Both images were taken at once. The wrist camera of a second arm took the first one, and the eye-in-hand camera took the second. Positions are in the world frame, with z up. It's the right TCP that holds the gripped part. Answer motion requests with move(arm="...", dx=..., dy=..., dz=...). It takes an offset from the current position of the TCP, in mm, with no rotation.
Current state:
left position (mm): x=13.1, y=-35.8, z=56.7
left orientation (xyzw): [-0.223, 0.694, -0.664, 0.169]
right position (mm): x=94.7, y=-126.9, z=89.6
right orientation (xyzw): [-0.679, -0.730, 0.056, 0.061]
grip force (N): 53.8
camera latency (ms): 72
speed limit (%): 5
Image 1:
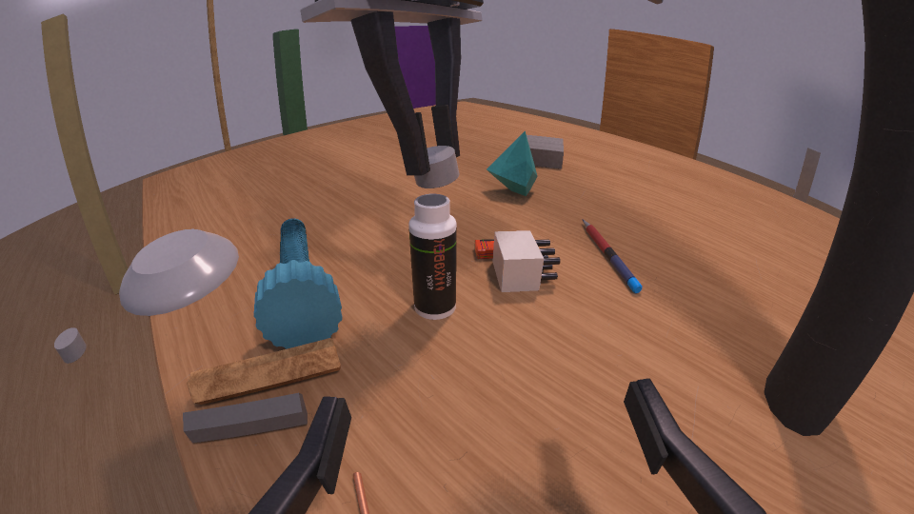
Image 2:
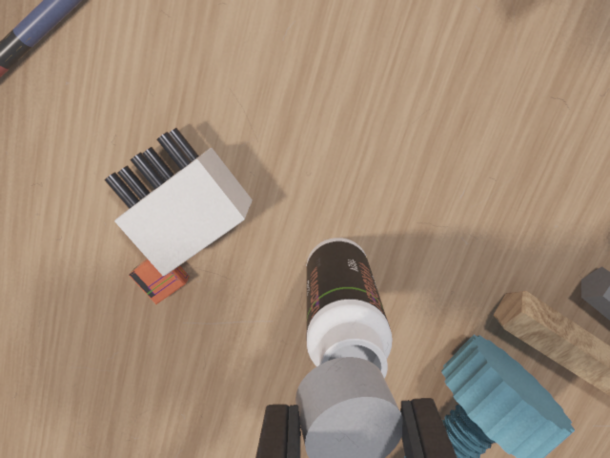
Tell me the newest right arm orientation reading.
[-0.679, -0.730, 0.056, 0.061]
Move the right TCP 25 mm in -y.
move(arm="right", dx=0.0, dy=-25.0, dz=0.0)
